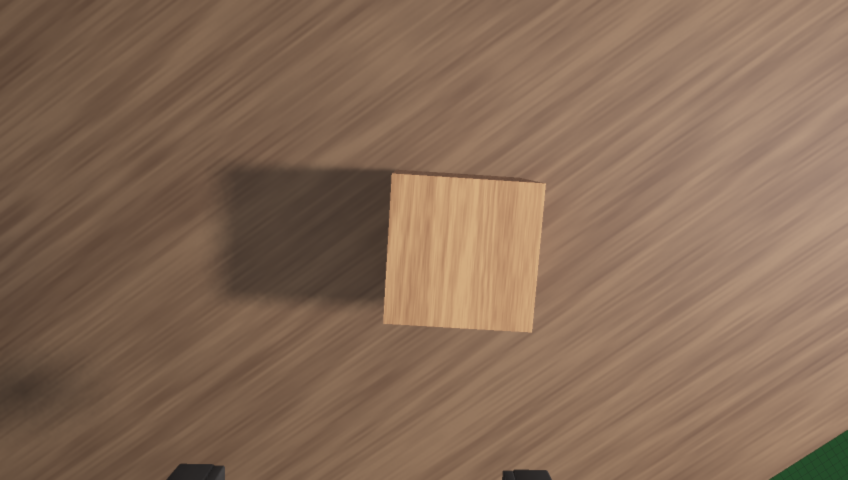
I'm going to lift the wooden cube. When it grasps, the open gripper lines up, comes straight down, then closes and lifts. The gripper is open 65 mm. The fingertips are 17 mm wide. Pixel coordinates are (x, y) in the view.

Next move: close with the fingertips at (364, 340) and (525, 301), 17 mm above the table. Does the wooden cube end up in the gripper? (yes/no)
no
